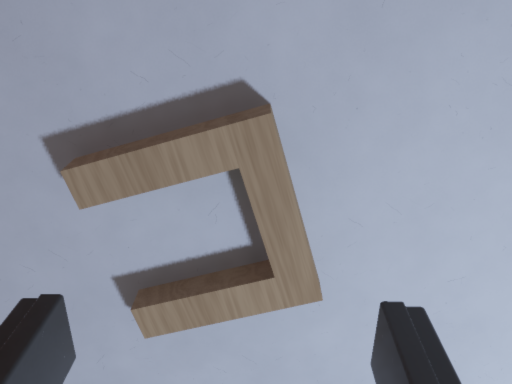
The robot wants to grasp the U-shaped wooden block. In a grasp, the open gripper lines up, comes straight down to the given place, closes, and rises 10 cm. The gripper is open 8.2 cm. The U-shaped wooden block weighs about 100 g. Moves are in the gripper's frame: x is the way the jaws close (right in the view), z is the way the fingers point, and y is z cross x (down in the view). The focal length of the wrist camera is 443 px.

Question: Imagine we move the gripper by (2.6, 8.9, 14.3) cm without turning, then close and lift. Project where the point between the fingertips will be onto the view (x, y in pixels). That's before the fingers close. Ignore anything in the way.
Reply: (284, 282)

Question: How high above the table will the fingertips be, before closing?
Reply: 1.2 cm

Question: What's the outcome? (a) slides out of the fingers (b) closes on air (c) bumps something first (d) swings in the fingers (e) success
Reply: c
